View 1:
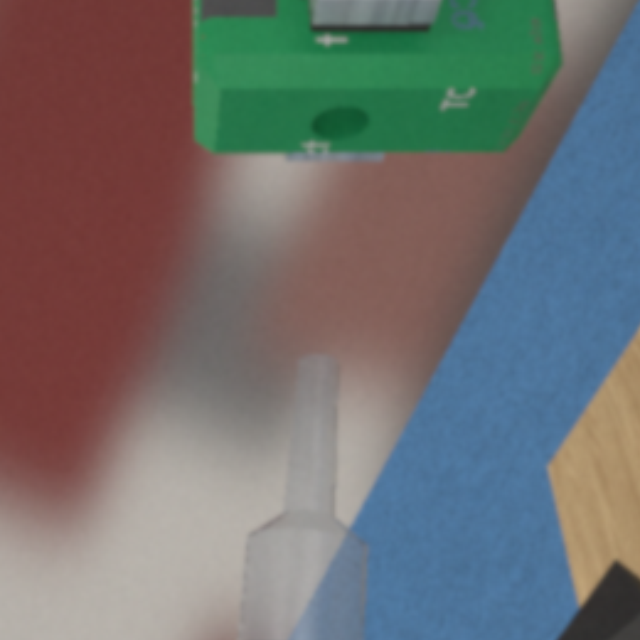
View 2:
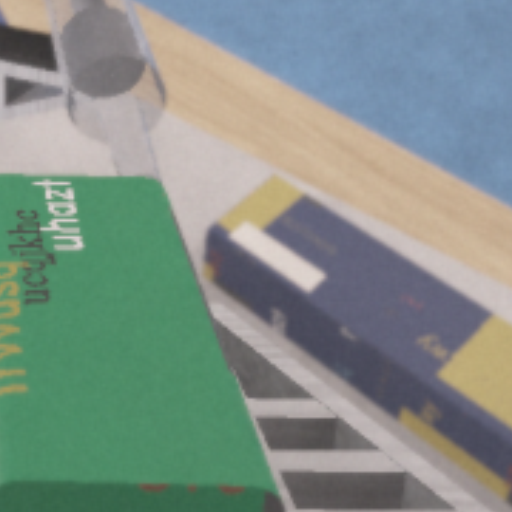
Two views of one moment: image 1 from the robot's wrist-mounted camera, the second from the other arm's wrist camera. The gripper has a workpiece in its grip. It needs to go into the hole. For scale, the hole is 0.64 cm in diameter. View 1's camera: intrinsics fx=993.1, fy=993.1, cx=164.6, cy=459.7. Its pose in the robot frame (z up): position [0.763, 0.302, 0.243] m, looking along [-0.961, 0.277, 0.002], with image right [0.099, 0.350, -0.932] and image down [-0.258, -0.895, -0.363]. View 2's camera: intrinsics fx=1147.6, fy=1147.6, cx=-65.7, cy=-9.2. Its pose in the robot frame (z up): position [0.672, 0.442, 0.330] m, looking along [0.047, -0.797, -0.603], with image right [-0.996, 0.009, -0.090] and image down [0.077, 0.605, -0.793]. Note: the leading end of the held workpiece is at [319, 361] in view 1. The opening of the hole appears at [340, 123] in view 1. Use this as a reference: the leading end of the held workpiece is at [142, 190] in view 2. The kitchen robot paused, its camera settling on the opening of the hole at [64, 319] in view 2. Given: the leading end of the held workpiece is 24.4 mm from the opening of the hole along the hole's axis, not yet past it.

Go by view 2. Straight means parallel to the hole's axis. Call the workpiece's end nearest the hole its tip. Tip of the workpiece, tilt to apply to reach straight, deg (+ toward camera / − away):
6.3°
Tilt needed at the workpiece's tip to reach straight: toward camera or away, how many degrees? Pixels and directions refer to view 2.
Toward, 6.3°
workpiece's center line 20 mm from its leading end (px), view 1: [307, 528]
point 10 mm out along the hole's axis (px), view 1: [344, 203]
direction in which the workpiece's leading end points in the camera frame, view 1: [0.11, -0.96, 0.28]
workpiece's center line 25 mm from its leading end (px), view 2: [113, 88]
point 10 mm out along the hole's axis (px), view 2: [56, 265]
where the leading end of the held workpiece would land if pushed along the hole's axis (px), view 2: [181, 305]
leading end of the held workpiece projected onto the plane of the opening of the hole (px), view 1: [310, 176]
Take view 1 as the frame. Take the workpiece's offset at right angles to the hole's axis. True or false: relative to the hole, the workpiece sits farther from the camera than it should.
True
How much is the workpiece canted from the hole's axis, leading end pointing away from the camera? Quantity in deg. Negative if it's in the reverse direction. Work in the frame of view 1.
+2.2
